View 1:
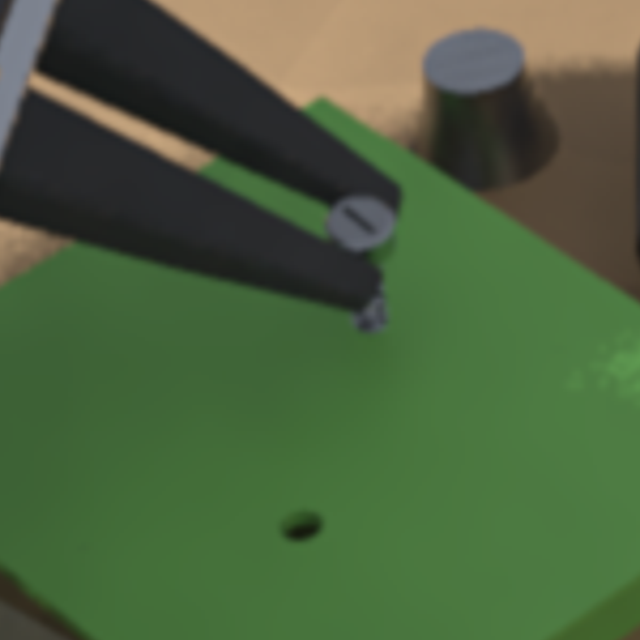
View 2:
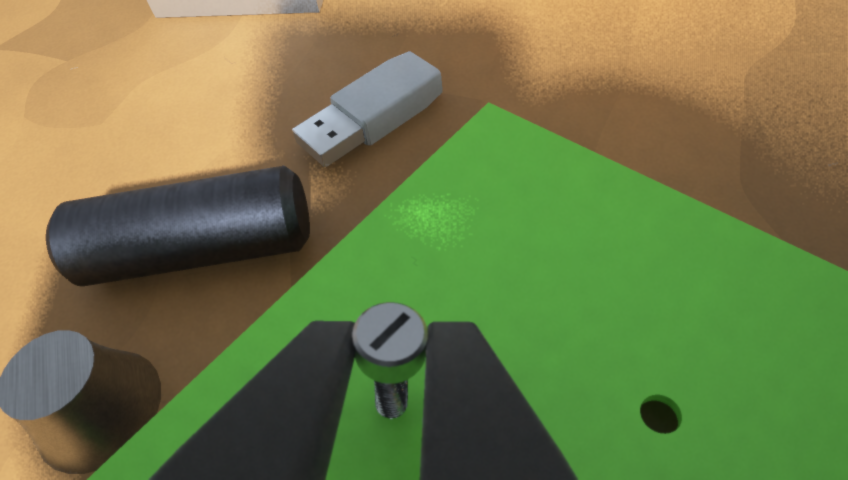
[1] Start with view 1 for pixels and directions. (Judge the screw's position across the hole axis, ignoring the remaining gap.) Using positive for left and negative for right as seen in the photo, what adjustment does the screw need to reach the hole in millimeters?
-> +14.1 mm
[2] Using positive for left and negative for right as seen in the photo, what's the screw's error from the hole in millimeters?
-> -14.1 mm
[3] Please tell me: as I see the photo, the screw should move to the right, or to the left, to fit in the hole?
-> To the left
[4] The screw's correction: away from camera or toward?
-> Toward the camera.
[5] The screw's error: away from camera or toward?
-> Away from the camera.
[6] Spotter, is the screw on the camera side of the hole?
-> No
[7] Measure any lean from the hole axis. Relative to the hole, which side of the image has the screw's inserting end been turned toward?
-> Left
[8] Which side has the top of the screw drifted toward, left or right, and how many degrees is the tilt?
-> Right, 2°
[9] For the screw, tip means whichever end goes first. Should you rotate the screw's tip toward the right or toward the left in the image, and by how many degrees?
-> Toward the right, 2°
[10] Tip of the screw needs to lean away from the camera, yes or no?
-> No
